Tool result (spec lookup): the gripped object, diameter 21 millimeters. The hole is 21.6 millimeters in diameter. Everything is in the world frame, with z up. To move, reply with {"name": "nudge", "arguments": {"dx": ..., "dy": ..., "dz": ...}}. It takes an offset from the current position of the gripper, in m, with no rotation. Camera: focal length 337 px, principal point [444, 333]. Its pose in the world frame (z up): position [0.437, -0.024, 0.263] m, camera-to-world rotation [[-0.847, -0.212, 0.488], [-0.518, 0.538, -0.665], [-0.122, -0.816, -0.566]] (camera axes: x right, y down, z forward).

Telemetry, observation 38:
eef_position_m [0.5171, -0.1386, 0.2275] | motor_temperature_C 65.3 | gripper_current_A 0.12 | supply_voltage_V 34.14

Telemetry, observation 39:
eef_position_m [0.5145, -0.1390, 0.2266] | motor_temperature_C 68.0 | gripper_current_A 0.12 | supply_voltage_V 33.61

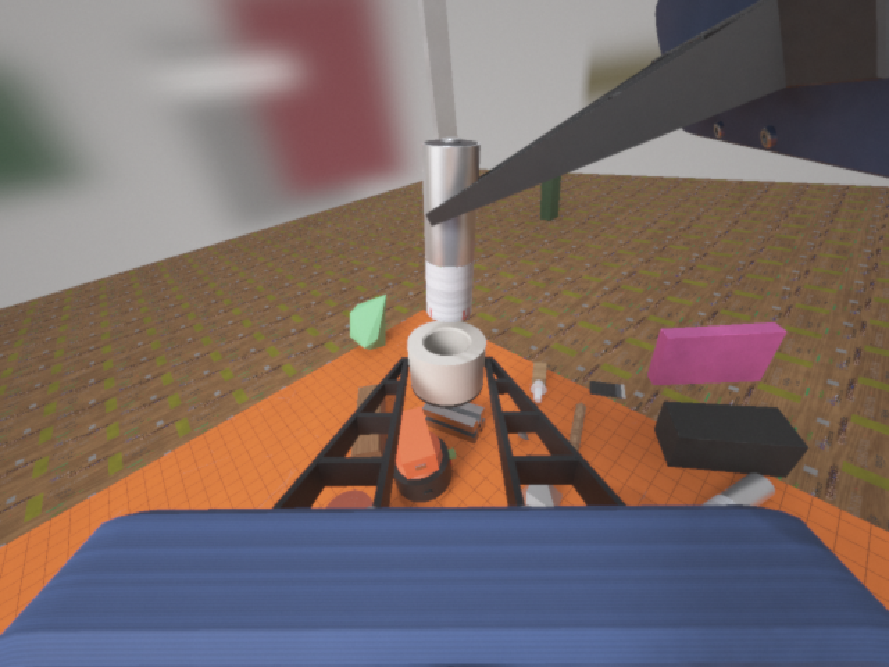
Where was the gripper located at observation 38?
[0.5171, -0.1386, 0.2275]

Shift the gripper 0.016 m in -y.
{"name": "nudge", "arguments": {"dx": 0.0000, "dy": -0.0160, "dz": 0.0000}}
